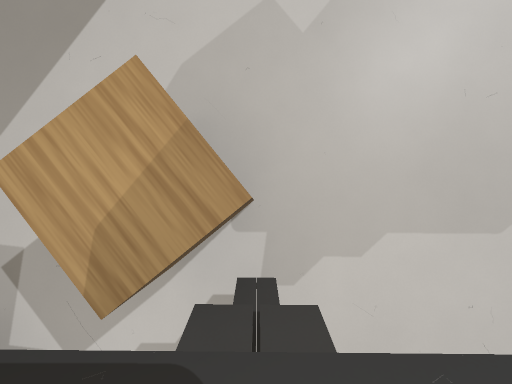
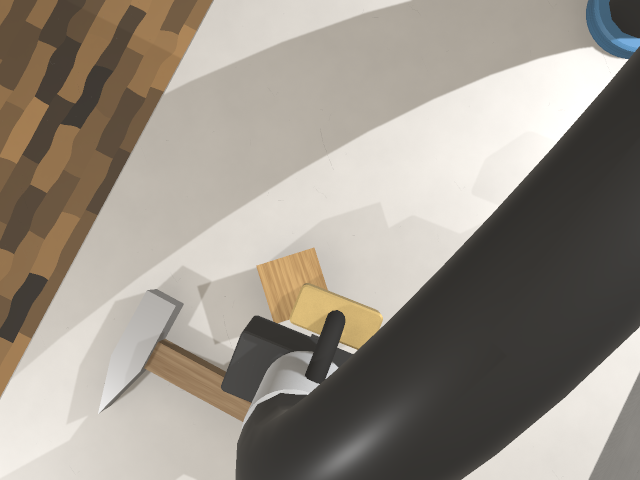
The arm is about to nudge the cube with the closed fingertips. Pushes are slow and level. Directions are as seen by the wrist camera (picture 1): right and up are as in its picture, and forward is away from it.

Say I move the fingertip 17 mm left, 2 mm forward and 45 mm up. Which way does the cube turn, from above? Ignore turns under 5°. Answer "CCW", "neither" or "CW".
CCW
